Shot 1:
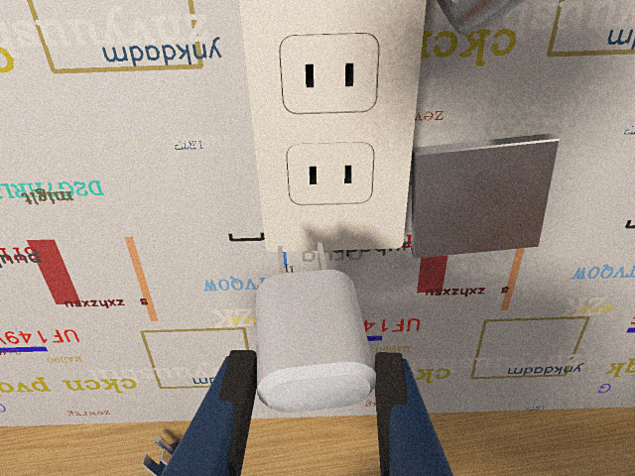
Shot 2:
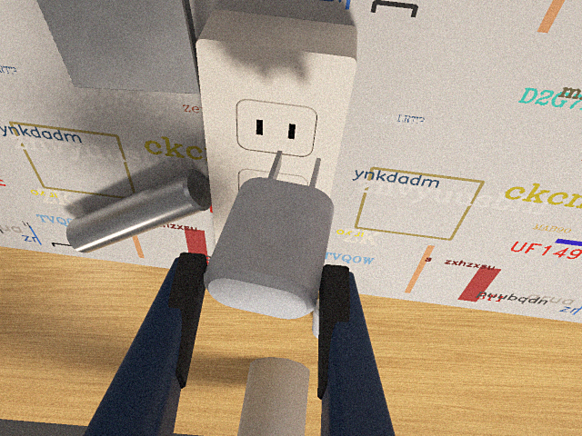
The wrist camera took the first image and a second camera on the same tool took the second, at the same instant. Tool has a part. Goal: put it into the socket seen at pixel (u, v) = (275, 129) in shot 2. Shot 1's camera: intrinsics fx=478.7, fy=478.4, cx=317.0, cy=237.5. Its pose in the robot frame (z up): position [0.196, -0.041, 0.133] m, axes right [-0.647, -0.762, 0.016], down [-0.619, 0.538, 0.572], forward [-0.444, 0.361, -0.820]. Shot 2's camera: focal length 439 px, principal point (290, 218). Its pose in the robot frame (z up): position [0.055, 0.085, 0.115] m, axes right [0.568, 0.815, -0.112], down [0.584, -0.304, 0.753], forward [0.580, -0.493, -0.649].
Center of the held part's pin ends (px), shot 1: (300, 251)
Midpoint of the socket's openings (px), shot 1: (330, 175)
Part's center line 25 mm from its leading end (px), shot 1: (307, 306)
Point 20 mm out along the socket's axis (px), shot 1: (332, 203)
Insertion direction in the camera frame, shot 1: [-0.02, -0.57, 0.82]
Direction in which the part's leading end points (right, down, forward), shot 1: [-0.11, -0.60, 0.79]
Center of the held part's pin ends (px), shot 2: (298, 161)
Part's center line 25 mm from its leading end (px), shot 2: (282, 215)
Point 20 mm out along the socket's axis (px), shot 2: (268, 163)
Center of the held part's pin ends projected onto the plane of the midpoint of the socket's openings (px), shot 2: (306, 107)
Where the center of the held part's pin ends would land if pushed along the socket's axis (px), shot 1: (301, 204)

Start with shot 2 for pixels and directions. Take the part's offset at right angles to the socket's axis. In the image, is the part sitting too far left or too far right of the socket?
Right

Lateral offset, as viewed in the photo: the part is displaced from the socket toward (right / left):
Right

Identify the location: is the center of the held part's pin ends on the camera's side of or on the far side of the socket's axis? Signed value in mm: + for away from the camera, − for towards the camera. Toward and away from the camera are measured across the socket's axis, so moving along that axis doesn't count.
-13

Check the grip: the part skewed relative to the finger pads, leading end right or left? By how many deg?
9° right

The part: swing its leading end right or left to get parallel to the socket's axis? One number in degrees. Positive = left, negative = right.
5

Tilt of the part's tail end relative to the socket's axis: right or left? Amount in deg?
5° left

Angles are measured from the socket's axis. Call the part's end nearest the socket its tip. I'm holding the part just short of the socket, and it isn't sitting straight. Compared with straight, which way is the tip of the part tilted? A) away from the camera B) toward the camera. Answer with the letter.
A
